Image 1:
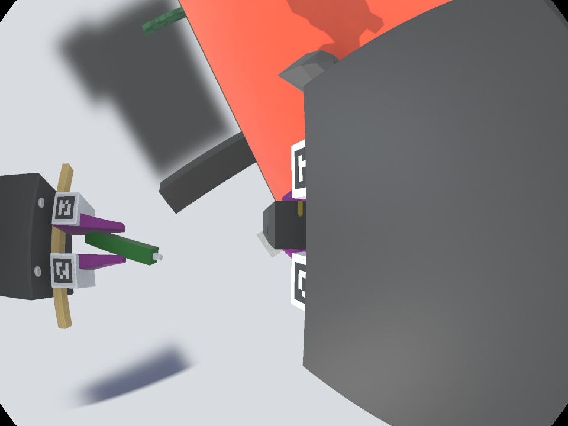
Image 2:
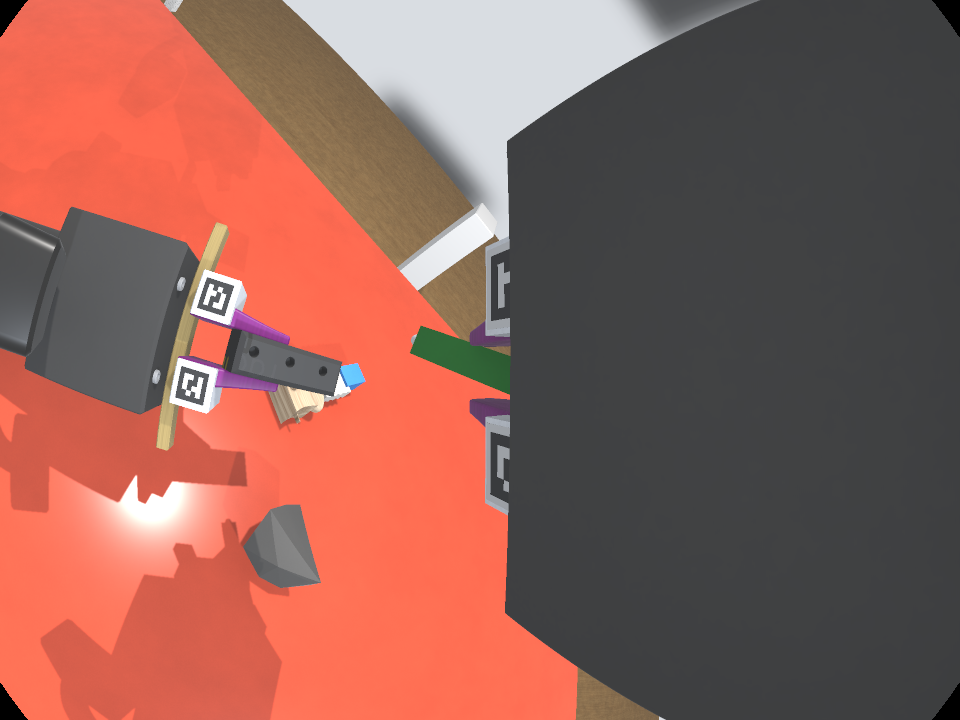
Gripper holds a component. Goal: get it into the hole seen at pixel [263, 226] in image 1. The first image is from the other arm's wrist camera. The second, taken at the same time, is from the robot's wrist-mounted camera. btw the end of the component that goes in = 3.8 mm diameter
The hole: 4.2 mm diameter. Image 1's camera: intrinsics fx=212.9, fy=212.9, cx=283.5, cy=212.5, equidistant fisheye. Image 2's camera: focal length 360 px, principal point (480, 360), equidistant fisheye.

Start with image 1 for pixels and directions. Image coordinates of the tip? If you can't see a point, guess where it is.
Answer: (161, 258)

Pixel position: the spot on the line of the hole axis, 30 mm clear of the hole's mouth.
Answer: (206, 225)

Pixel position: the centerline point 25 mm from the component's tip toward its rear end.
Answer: (124, 247)

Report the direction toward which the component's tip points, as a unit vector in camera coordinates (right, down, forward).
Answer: [0.98, 0.18, 0.10]

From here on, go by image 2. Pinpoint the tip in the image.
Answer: (414, 339)

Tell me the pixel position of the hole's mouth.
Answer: (323, 371)

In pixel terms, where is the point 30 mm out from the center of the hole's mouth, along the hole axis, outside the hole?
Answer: (365, 383)

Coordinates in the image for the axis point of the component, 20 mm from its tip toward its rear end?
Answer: (463, 358)

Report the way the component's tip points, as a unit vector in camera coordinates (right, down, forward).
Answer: [-0.79, -0.29, 0.55]

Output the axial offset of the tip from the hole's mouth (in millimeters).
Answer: 54.3

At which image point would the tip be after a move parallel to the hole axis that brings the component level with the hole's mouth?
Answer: (323, 329)

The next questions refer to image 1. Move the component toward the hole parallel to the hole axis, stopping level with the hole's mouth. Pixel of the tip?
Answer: (264, 260)

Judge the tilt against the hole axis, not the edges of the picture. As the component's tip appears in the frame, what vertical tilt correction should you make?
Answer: Tip tilted up

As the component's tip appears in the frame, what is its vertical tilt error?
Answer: Tip tilted down

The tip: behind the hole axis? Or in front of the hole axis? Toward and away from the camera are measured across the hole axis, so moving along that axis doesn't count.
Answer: In front

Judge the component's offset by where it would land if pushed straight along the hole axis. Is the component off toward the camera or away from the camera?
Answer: toward the camera

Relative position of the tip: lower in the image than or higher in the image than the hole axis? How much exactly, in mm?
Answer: 17.4 mm lower

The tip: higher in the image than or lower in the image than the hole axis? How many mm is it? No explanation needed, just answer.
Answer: 17.4 mm lower
